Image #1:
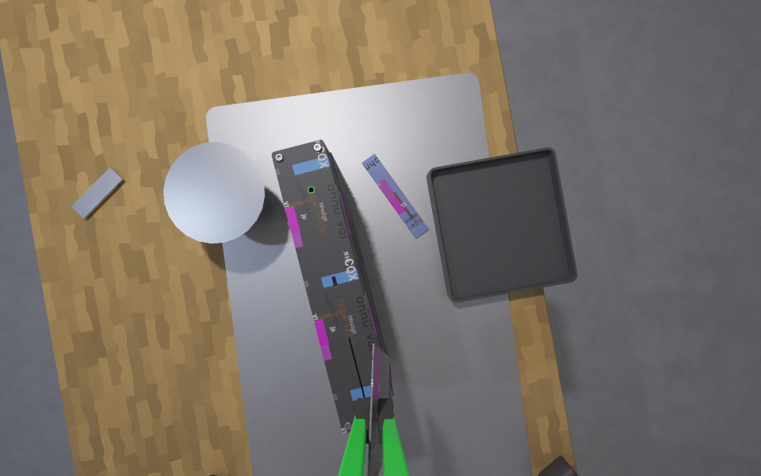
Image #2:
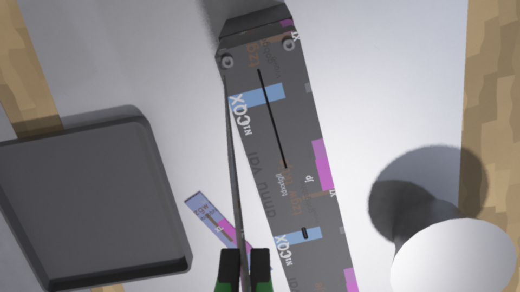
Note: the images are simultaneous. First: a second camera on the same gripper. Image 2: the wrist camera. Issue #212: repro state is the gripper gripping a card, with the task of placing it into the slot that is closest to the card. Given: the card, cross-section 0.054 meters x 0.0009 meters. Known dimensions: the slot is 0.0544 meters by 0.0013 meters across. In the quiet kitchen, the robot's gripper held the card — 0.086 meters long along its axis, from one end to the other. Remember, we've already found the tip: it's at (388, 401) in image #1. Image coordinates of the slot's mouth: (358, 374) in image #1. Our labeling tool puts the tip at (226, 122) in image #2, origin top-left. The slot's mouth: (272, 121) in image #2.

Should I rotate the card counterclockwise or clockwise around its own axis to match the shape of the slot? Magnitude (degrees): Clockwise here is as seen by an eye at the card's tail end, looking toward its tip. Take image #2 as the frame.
15° counterclockwise
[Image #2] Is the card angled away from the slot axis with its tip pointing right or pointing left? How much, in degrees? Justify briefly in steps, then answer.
Tip at (226, 122)
50 mm back along its center line: (237, 220)
If it were straight, that would be at (217, 177)
The difference has a component of 20.4 px right
At about 2.87 px/mm, that's 20.4 / 2.87 = 7.1 mm
Its tail end leans asin(7.1 / 50) = 8° that way, so its tip points left
Final answer: 8° left
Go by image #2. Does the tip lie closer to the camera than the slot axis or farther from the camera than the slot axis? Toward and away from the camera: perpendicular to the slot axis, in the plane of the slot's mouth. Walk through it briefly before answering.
Image #2: tip at (226, 122), slot at (272, 121)
Image #1: tip at (388, 401), slot at (358, 374)
Let g be the gap along the axis, d the offset away from image #2's camera, and s the offset to the right in image #2
s ≈ -21.4 mm
In image #2 it looks -1.6 mm out along the axis: 0.37 g + 0.92 d + 0.13 s = -1.6
In image #1 it looks 13.7 mm out along the axis: 0.41 g - 0.91 d + 0.07 s = 13.7
Solving: g = 21.1 mm, d = -7.2 mm
Final answer: Closer
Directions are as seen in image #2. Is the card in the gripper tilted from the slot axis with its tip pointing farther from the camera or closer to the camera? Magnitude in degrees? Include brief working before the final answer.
Tip at (226, 122)
50 mm back along its center line: (237, 220)
If it were straight, that would be at (217, 177)
The difference has a component of 50.9 px farther from the camera
At about 2.45 px/mm, that's 50.9 / 2.45 = 20.8 mm
Its tail end leans asin(20.8 / 50) = 25° that way, so its tip points closer to the camera
Final answer: 25° closer
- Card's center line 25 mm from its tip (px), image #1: (384, 403)
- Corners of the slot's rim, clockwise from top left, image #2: (257, 71), (260, 70), (287, 166), (284, 167)
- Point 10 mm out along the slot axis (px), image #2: (273, 129)
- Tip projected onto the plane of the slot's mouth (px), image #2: (229, 106)
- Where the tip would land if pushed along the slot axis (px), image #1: (387, 385)
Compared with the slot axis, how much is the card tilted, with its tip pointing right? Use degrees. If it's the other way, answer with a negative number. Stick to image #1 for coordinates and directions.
7
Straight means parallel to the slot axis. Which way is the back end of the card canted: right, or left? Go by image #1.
It's canted left.
